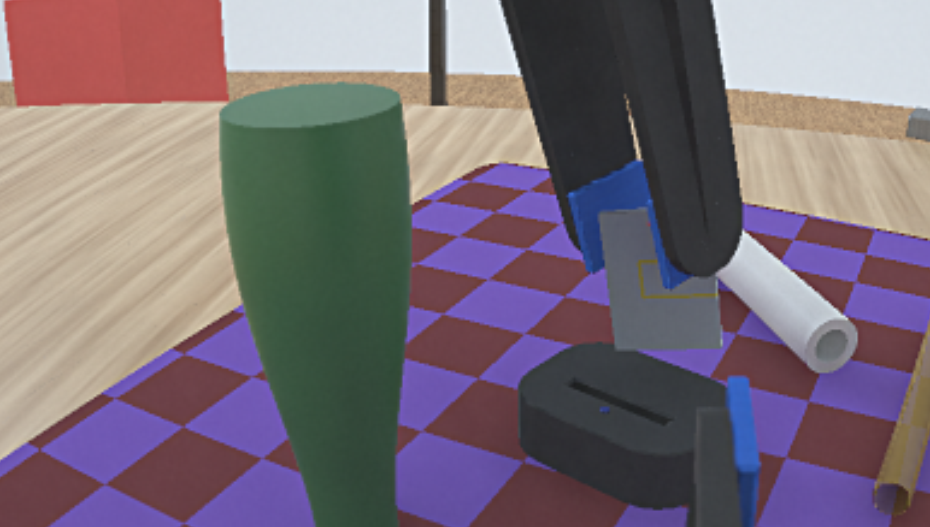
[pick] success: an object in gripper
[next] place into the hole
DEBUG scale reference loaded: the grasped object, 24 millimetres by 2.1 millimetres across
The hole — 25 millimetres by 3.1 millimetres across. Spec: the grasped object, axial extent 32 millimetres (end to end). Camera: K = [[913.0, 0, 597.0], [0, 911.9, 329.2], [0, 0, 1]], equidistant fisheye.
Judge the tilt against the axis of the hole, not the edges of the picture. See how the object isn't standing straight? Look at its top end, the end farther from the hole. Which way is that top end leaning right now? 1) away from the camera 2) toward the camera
1
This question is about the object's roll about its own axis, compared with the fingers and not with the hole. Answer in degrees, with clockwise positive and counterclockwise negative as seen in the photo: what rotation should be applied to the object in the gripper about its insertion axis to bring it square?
+32°
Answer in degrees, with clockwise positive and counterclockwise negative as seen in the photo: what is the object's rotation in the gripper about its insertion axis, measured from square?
-32°
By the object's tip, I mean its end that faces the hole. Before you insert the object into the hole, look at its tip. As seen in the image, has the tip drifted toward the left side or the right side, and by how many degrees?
The right side, 10 degrees
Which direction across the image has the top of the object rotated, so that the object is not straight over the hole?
Left
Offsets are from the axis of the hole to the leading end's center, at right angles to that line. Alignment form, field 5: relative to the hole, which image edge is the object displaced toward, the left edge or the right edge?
Right edge
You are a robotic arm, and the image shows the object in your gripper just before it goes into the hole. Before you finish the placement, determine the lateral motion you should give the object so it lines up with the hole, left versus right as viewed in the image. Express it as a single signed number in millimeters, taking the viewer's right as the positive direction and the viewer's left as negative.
-10.1 mm
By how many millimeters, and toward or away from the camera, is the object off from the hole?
14.7 mm away from the camera.
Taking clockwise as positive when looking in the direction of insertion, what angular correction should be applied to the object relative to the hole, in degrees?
21°
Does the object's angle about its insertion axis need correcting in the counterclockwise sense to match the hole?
No.
